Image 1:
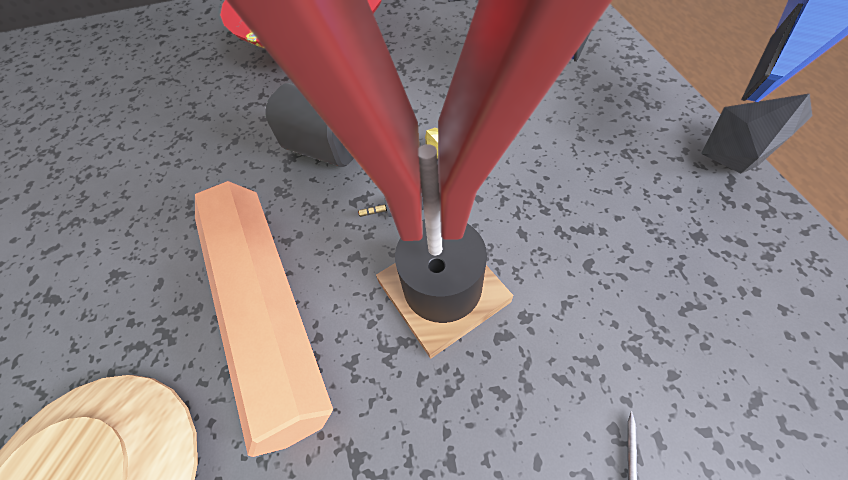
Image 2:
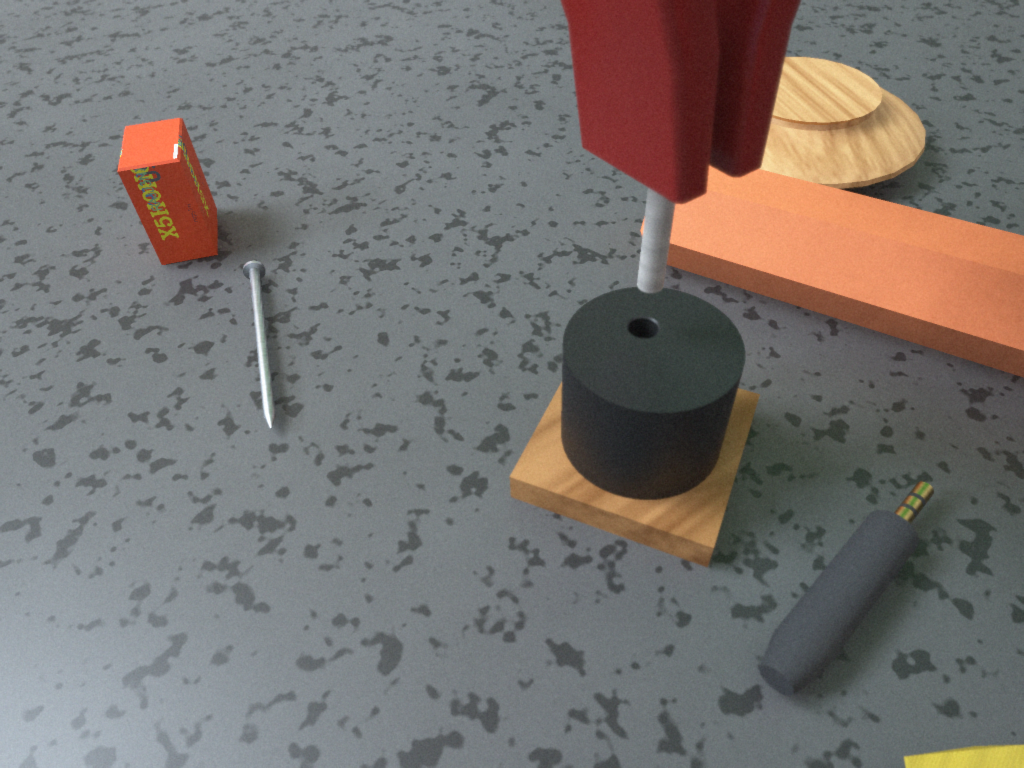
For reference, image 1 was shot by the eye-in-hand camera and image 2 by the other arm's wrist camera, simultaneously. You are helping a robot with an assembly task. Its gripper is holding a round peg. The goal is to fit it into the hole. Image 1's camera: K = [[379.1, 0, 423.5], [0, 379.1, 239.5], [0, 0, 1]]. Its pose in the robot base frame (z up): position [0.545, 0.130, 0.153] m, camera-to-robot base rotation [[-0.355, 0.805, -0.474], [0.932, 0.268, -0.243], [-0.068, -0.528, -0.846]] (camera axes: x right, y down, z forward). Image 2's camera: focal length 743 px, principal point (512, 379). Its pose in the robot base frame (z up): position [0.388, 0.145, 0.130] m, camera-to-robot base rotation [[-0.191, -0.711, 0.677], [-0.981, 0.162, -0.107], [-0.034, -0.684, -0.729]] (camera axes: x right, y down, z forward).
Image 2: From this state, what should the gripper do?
It's lined up and straight, so slide it straight in.
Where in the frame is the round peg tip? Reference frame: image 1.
(435, 249)
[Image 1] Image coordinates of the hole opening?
(436, 265)
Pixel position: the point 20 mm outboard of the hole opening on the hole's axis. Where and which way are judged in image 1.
(434, 235)
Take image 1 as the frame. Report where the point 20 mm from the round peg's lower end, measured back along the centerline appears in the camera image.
(432, 214)
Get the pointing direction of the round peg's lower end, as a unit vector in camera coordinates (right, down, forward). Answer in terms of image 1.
[0.07, 0.53, 0.85]
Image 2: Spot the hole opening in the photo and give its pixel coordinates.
(643, 327)
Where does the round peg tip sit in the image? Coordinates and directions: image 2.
(650, 284)
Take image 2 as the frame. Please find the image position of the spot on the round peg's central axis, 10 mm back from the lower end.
(656, 238)
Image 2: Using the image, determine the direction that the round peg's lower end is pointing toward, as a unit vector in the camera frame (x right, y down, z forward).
[0.03, 0.68, 0.73]
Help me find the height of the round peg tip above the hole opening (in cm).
1.06
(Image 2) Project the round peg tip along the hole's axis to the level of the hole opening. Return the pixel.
(644, 328)
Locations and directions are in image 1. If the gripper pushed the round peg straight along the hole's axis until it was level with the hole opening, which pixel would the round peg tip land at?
(436, 264)
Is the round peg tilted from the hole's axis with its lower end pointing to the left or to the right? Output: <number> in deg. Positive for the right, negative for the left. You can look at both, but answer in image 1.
0
